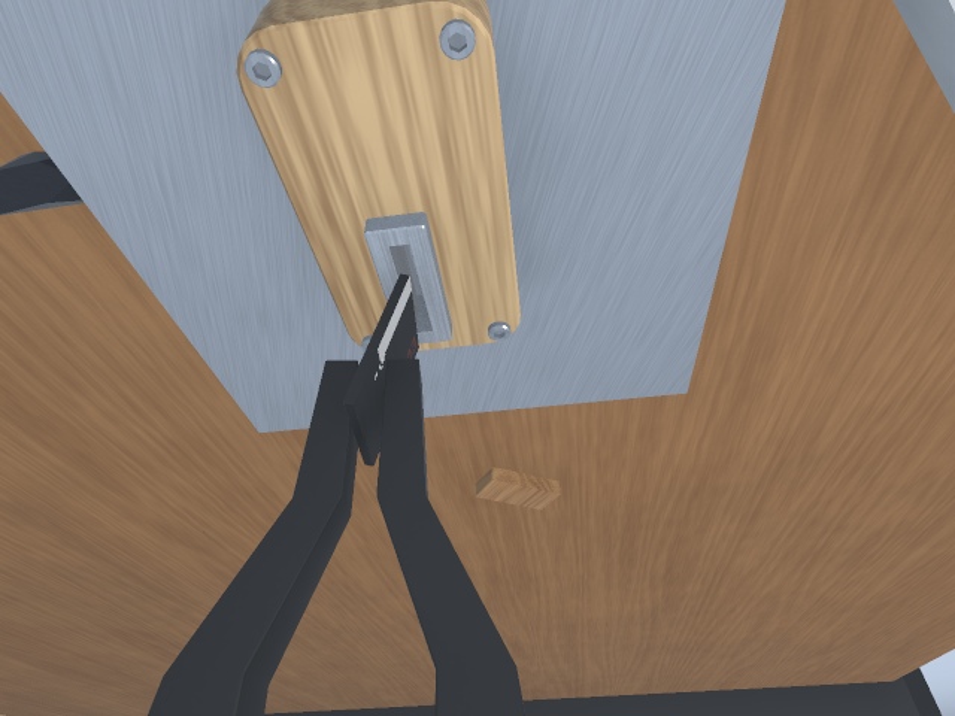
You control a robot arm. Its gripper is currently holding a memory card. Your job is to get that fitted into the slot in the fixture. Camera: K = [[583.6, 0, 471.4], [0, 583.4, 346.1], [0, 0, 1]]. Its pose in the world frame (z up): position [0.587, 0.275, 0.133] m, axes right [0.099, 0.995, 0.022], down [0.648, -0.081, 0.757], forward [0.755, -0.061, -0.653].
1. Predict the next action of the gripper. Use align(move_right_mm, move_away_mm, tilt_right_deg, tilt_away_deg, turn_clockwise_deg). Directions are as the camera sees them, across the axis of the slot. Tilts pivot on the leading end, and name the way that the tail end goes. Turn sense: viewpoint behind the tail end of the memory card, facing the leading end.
align(0.1, -5.1, 15, -5, -7)
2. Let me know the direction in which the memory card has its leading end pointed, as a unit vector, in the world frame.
[-0.03, 0.26, -0.96]
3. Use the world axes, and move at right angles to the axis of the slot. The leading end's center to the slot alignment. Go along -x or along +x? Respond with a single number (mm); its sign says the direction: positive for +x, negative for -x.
-4.9
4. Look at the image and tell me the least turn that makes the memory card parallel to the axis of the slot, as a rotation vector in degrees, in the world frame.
[-15, -2, 0]
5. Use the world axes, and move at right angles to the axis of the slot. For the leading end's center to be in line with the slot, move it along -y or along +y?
+y
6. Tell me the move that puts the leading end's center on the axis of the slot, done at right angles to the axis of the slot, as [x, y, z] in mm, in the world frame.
[-4.9, 1.2, 0.0]
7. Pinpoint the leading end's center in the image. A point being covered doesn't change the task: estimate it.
(410, 312)
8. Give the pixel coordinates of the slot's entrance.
(412, 292)
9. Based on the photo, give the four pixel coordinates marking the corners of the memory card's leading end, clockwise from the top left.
(400, 273), (410, 274), (419, 346), (410, 345)
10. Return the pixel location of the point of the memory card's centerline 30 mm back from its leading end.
(362, 428)
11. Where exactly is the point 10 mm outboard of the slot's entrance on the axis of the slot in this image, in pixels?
(409, 326)
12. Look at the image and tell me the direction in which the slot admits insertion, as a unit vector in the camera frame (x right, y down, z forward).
[-0.02, -0.76, 0.65]
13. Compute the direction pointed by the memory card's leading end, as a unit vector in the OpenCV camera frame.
[0.24, -0.77, 0.59]
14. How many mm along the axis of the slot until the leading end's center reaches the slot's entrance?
1.0 mm
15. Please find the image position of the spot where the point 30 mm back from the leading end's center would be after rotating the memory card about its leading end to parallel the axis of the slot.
(403, 427)
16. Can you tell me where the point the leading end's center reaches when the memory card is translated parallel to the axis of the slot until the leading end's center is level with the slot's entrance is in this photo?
(410, 309)
